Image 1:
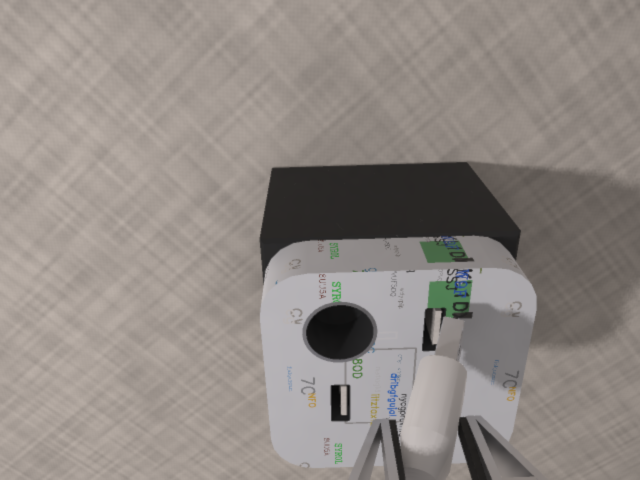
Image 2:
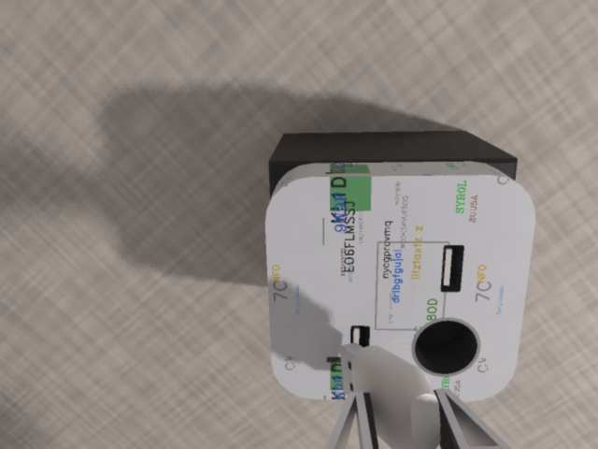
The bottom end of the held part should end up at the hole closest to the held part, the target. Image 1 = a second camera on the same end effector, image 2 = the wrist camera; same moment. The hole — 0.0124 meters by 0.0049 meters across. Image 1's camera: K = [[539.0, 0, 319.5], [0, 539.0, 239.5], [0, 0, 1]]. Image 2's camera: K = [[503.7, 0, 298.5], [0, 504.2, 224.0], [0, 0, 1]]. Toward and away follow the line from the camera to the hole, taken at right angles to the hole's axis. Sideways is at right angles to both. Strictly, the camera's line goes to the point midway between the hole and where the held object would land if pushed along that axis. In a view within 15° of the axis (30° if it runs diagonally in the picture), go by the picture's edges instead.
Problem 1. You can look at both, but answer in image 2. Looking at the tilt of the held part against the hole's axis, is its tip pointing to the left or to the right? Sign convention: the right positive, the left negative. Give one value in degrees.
-23

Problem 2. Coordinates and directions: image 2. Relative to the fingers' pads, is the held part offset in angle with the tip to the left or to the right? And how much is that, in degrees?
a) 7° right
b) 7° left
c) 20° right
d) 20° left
d

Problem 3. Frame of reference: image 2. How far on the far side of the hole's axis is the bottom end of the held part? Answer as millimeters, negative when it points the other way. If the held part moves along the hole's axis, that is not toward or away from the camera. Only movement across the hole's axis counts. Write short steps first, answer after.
Image 2: tip at [349, 367], hole at [359, 347]
Image 1: tip at [452, 335], hole at [433, 330]
Let g be the gap along the axis, d the offset away from image 2's camera, and s the offset to the right in image 2
s ≈ -3.1 mm
In image 2 it looks 4.6 mm out along the axis: 0.53 g + 0.85 d + 0.02 s = 4.6
In image 1 it looks 2.2 mm out along the axis: 0.63 g - 0.76 d - 0.18 s = 2.2
Solving: g = 5.3 mm, d = 2.2 mm
Answer: 2.2

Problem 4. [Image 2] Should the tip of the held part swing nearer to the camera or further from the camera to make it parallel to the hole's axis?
nearer

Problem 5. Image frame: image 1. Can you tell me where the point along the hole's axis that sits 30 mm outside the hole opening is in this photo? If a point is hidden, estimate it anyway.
[467, 429]

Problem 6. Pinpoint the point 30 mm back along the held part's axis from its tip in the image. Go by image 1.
[423, 460]

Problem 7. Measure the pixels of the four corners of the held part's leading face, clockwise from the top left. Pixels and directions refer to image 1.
[443, 315], [465, 319], [460, 353], [441, 349]

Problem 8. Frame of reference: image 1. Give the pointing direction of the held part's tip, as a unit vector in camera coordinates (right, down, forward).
[0.34, -0.65, 0.68]

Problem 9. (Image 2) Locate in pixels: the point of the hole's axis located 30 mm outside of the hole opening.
[369, 428]

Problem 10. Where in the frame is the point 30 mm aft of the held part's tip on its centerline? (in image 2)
[413, 414]

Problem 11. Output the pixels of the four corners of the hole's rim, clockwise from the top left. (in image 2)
[350, 325], [370, 325], [369, 367], [350, 367]

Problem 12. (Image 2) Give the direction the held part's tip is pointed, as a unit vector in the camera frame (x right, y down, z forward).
[-0.32, -0.04, 0.95]

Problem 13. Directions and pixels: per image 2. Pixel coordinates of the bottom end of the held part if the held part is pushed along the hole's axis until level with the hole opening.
[348, 355]

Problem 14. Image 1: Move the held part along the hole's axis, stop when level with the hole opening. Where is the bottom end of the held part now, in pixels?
[447, 320]

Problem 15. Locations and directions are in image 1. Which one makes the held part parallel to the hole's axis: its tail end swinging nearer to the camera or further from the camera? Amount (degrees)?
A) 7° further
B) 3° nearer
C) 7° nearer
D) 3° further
C
